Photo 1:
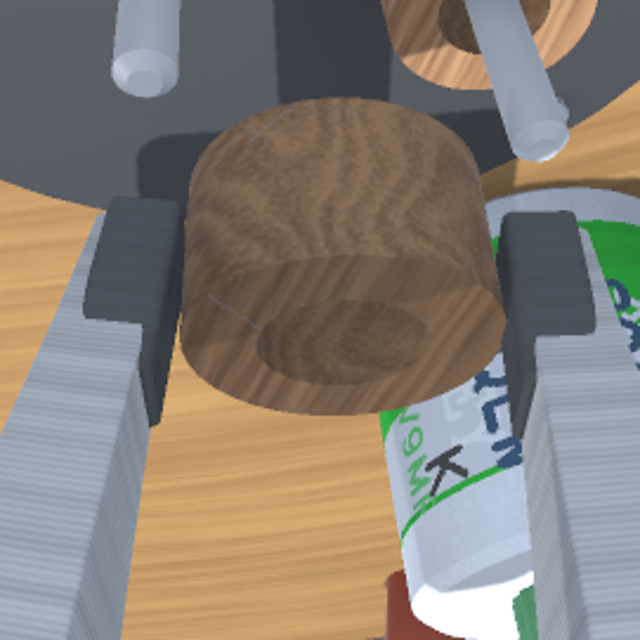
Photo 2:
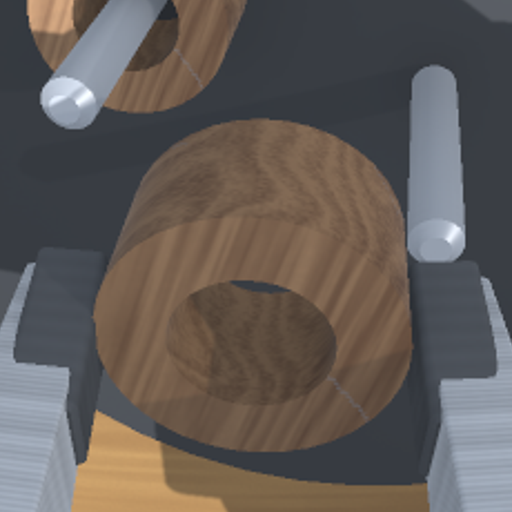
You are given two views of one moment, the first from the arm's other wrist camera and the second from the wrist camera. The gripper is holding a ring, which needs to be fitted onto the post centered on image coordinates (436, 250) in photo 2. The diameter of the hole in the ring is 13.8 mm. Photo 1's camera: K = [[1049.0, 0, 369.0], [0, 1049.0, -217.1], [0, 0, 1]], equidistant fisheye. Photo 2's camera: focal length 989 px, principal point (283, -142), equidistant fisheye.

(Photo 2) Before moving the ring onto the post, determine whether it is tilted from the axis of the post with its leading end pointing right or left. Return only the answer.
Left
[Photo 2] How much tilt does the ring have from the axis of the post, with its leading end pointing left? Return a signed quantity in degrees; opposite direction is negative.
3
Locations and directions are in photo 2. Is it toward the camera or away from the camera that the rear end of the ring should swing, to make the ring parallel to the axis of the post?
Away
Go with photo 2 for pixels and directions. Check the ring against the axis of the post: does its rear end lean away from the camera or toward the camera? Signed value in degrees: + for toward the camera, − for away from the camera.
2
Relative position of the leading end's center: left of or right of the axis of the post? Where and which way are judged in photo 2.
Left
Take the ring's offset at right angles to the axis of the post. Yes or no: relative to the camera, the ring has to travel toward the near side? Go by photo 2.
No
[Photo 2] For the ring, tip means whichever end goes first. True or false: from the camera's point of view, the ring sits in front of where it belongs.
True
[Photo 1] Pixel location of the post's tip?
(144, 84)
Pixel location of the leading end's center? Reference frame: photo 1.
(334, 193)
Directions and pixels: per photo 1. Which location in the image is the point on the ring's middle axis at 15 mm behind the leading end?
(343, 335)
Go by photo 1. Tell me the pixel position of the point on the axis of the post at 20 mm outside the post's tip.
(136, 258)
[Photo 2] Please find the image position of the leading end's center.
(266, 236)
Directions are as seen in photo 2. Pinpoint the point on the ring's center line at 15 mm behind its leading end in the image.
(251, 338)
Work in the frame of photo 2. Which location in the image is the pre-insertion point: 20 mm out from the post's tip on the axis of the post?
(435, 383)
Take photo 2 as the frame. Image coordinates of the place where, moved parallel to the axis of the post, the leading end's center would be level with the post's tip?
(279, 187)
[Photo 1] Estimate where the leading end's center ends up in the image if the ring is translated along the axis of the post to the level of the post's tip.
(325, 125)
